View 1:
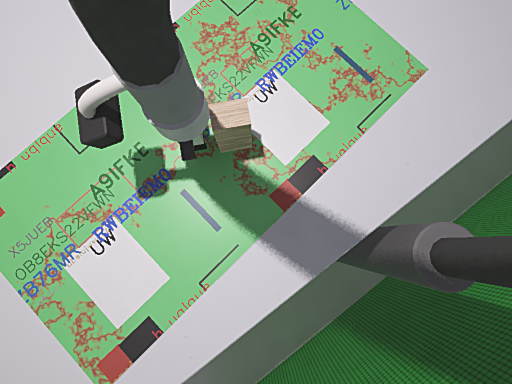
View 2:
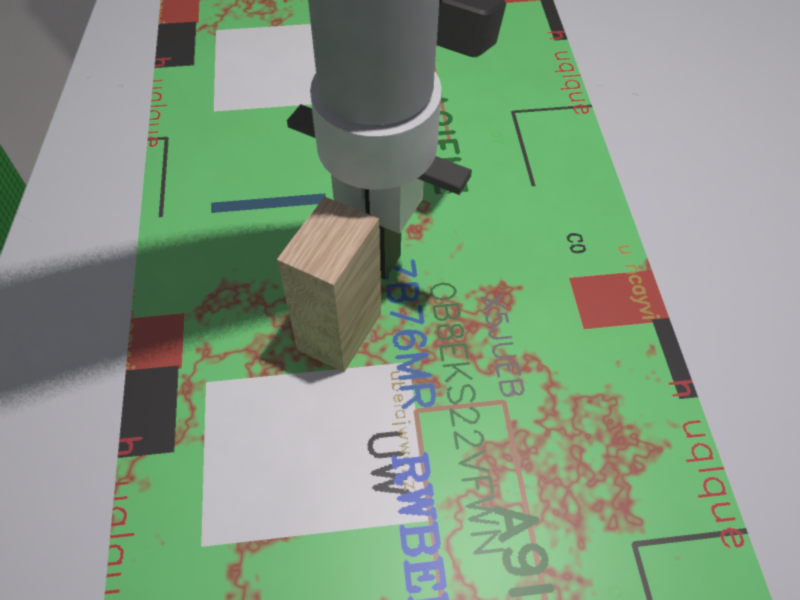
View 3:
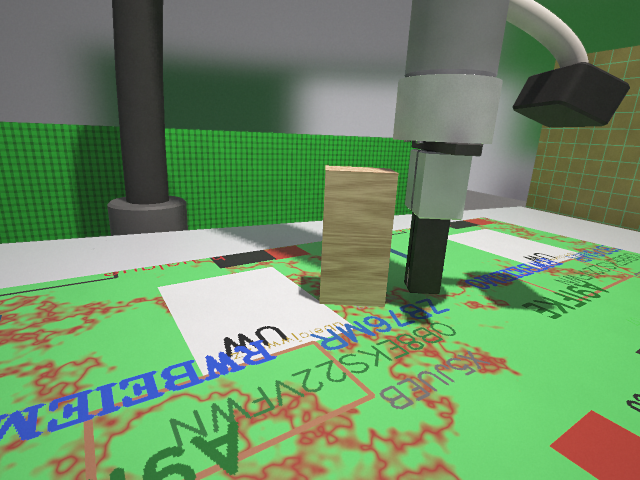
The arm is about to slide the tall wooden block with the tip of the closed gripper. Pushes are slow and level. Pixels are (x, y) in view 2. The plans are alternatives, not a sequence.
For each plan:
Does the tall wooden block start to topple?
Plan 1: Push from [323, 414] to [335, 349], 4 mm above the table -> No.
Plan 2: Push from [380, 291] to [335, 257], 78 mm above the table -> Yes.
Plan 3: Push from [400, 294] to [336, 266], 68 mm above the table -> Yes.
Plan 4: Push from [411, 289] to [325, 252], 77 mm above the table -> Yes.
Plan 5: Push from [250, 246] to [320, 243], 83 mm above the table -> Yes.
